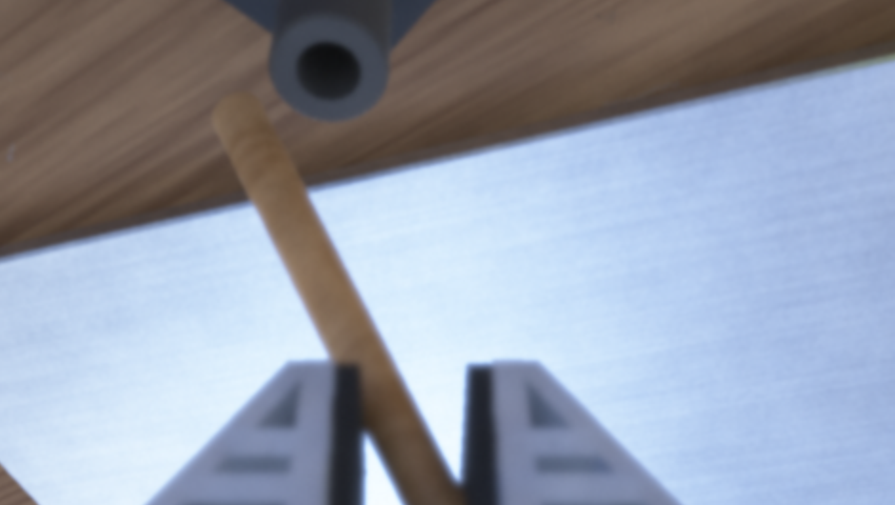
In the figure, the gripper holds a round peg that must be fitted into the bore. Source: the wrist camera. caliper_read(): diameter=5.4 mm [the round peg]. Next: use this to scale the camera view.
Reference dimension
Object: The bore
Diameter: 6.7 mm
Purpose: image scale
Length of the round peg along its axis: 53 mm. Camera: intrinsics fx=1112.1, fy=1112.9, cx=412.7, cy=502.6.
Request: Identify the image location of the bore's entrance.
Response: (328, 71)

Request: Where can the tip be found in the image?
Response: (237, 113)

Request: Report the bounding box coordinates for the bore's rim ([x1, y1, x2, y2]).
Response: [295, 41, 361, 100]

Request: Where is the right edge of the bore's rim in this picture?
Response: (360, 78)

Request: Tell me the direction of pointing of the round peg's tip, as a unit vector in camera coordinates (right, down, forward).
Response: [-0.41, -0.82, 0.41]

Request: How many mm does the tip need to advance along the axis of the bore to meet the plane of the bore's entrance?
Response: 1.3 mm

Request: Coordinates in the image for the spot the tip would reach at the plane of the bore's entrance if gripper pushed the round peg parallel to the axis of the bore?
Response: (238, 105)

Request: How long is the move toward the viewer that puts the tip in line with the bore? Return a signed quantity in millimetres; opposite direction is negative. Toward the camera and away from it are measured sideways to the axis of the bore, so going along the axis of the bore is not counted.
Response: 6.1

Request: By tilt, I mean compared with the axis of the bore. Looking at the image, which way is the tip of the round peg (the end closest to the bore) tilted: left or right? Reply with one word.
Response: left

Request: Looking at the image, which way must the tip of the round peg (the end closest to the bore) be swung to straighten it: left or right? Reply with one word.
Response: right

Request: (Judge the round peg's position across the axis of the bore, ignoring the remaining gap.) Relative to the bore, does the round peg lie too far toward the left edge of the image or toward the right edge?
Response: It lies too far toward the left edge.

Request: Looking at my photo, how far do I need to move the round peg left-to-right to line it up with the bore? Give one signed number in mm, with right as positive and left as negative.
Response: +8.7 mm

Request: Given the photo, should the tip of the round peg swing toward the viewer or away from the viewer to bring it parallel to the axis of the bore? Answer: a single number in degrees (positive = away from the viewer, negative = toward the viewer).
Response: 4

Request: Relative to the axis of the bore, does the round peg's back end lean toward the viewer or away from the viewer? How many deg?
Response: away, 4 degrees
